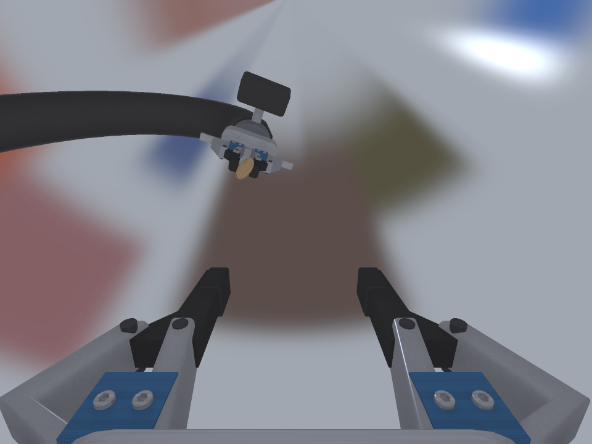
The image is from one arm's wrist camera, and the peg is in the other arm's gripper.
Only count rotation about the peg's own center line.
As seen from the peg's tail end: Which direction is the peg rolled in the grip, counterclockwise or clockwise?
counterclockwise
